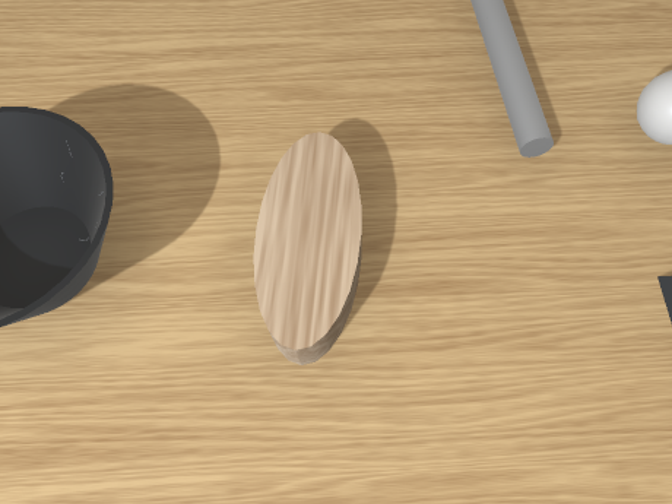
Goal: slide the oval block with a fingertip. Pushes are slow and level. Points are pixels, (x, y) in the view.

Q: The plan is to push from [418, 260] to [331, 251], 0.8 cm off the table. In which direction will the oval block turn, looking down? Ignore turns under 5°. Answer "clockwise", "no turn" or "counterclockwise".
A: no turn
